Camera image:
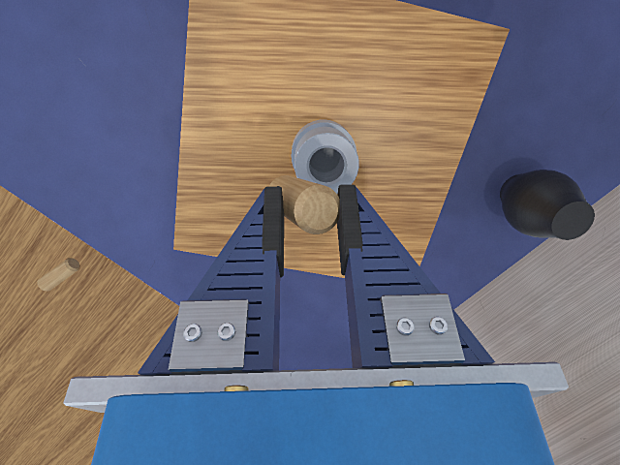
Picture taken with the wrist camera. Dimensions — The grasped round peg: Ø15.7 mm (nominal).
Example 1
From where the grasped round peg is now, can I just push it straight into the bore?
Not yet. Swing the grasped round peg's tail end 18° left and 10° to the far side, pivoting on its tip. Move the grasped round peg 19.6 mm right and 6.0 mm to the near side. Then slide it straight in.
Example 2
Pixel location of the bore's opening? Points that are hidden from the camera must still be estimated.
(326, 166)
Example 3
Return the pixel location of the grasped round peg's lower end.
(284, 193)
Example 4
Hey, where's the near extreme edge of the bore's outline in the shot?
(326, 148)
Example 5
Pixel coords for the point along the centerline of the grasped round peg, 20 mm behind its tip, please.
(297, 200)
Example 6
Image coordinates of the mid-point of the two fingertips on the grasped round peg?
(310, 199)
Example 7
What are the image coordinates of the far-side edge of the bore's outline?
(327, 183)
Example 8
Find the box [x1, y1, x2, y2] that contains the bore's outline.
[309, 148, 344, 183]
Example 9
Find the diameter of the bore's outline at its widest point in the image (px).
36 px
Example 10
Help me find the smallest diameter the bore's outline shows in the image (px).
34 px
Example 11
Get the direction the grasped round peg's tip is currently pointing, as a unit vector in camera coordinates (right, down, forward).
[-0.31, -0.20, 0.93]
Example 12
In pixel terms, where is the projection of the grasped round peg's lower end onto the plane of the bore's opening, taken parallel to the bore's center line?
(286, 180)
